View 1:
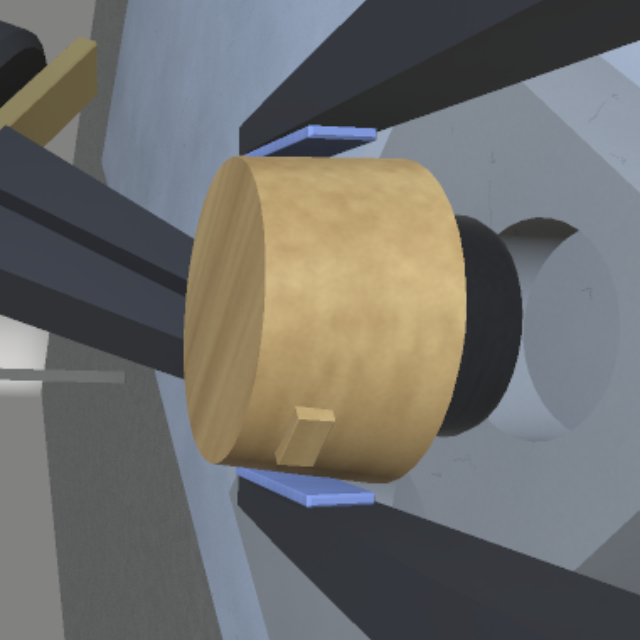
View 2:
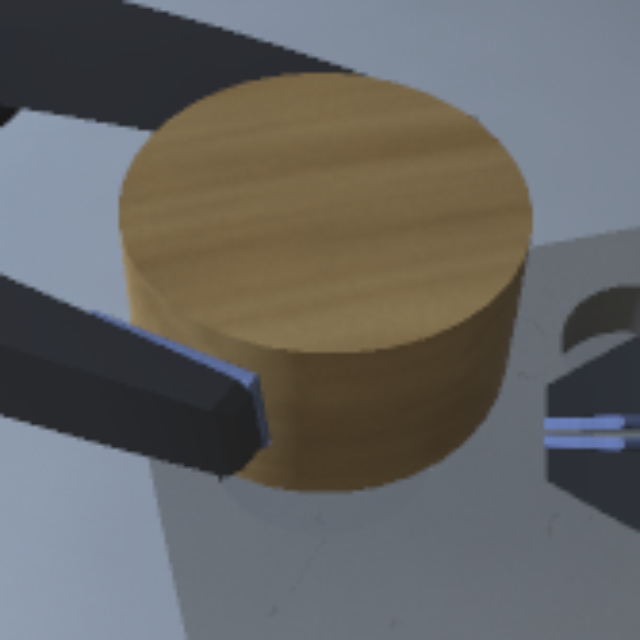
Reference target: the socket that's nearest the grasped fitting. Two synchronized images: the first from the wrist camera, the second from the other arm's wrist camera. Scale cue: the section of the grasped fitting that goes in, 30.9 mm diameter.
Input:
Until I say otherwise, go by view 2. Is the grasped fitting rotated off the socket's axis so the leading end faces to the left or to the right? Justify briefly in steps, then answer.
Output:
Leading end at (320, 386)
30 mm back along its center line: (325, 217)
If it were straight, that would be at (310, 204)
The difference has a component of 13.9 px to the right
At about 9.52 px/mm, that's 13.9 / 9.52 = 1.5 mm
Its back end leans asin(1.5 / 30) = 3° that way, so its leading end points to the left
Final answer: Left

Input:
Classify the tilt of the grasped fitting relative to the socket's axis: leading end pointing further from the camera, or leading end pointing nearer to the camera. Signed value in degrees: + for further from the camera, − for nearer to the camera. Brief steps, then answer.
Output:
If it were straight, the grasped fitting would be seen about 40° from end-on
It's seen about 36° from end-on
Its back end leans 40 - 36 = 4° nearer to the camera, so its leading end points further from the camera
Final answer: 4
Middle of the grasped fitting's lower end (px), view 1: (456, 326)
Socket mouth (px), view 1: (527, 329)
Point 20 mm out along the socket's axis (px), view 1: (394, 324)
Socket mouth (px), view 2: (324, 437)
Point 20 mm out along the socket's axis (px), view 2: (318, 338)
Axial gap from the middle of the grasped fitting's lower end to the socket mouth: 10.9 mm
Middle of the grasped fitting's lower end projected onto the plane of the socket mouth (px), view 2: (323, 436)
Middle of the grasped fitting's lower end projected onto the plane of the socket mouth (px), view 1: (528, 329)
